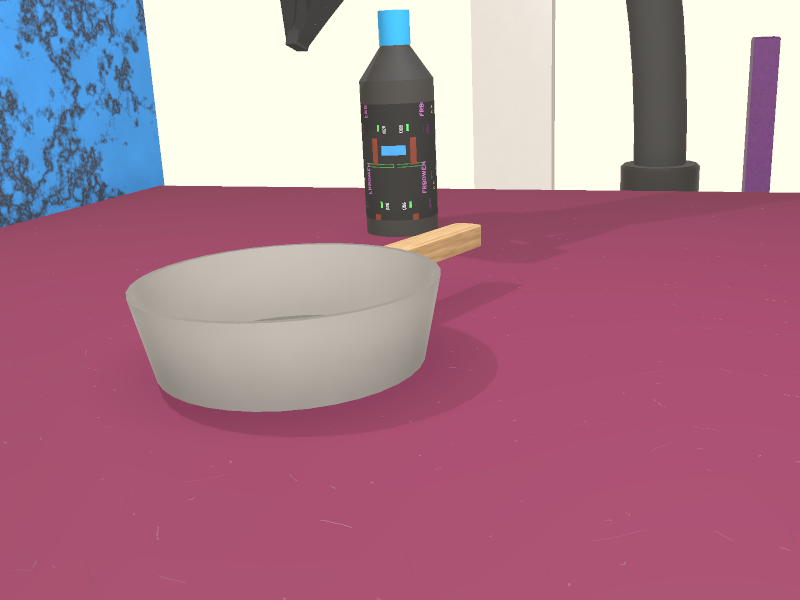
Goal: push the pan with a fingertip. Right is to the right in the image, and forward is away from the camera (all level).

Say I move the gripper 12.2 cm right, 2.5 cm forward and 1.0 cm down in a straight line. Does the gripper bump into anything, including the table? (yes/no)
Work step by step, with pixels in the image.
Path of the gripper's tip: (296, 47) to (447, 54)
Height above the table: 16.8 cm to 15.7 cm
Nothing is in the way.
Answer: no
